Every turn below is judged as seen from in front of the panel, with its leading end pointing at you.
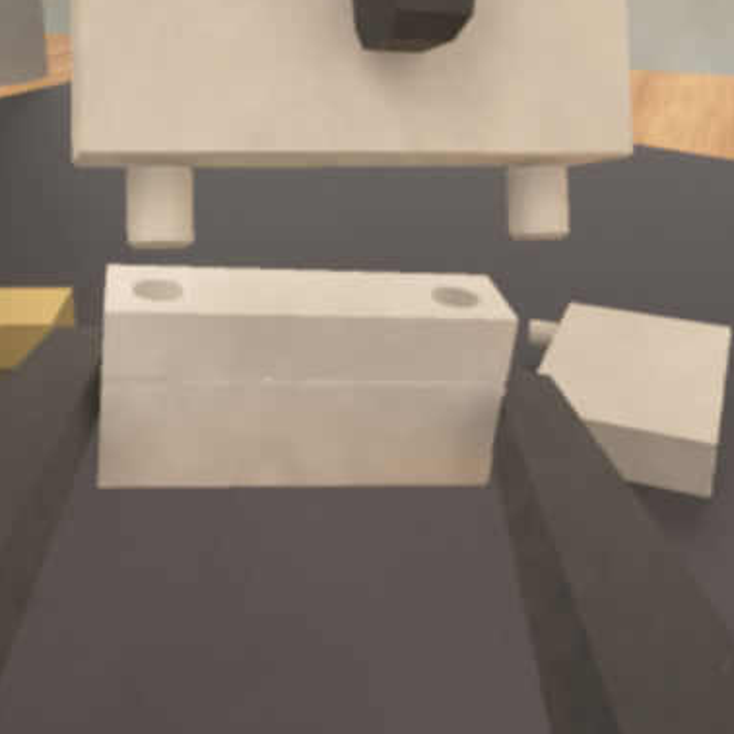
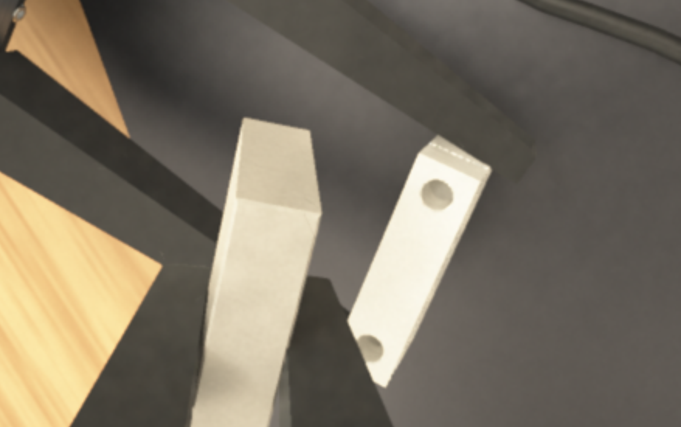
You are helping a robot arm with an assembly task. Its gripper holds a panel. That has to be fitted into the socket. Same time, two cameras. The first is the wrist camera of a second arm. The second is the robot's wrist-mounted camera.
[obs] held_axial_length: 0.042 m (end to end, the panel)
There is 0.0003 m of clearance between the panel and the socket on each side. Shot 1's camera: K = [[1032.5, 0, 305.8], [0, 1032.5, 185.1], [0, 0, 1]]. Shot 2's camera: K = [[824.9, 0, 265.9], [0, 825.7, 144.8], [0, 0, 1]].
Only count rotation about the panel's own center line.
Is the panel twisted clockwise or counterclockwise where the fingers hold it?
counterclockwise

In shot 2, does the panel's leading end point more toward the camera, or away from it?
away

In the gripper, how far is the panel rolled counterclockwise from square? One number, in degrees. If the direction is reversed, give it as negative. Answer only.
+6
